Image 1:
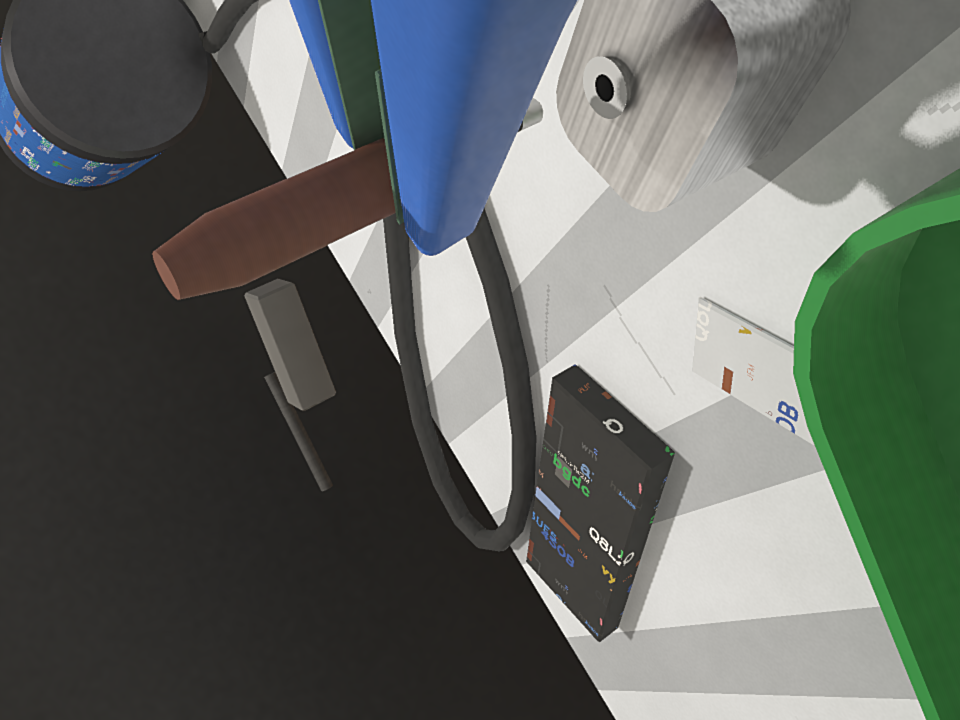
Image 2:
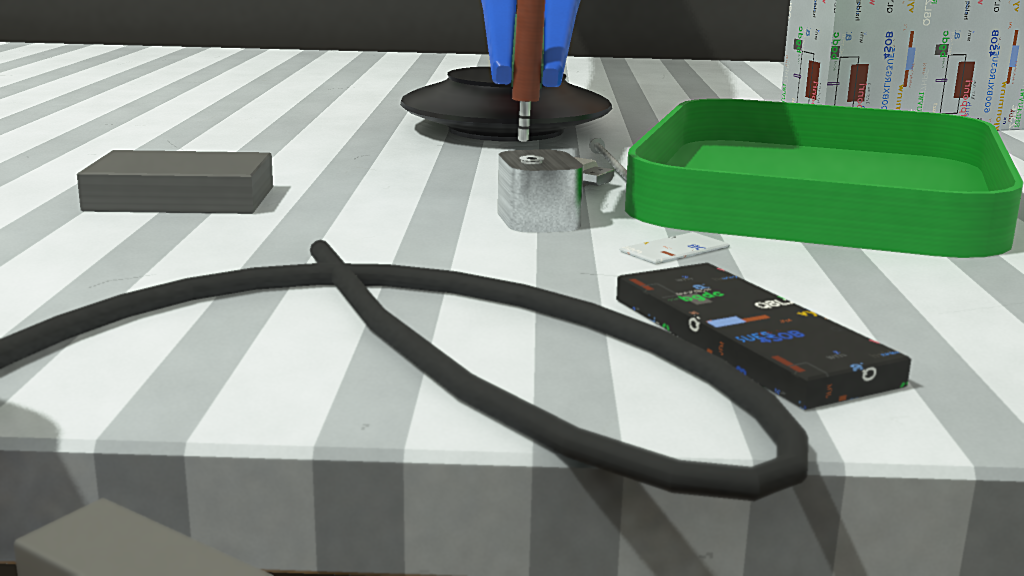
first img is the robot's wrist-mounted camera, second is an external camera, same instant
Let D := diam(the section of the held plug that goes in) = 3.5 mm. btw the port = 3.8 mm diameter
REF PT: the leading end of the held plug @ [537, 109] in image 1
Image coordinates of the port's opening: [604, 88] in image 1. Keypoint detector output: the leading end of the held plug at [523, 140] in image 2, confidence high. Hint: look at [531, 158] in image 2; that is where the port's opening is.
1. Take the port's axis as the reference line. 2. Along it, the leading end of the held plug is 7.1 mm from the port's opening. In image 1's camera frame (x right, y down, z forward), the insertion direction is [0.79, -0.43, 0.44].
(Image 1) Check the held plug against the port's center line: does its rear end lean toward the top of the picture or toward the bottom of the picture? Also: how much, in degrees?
1.8 degrees down

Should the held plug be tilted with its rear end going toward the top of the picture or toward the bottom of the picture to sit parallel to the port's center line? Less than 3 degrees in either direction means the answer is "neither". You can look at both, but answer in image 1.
neither

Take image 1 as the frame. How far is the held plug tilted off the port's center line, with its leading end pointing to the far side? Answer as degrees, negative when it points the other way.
0.8

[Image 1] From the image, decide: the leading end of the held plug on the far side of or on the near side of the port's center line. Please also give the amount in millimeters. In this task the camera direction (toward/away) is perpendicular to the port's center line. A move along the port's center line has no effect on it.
6 mm to the far side
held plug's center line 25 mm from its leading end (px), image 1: [389, 175]
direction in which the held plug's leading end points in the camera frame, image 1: [0.77, -0.46, 0.44]
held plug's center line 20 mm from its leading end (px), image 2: [526, 81]
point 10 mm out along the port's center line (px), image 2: [532, 129]
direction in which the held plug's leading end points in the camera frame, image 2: [-0.06, 0.94, 0.32]
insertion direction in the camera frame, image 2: [-0.02, 0.95, 0.32]
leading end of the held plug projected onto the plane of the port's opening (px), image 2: [522, 161]
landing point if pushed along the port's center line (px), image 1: [575, 93]

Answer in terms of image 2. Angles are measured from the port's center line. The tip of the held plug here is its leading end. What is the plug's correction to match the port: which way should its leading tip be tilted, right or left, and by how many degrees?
Right, 2.0 degrees

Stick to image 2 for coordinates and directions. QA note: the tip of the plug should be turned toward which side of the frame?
Right
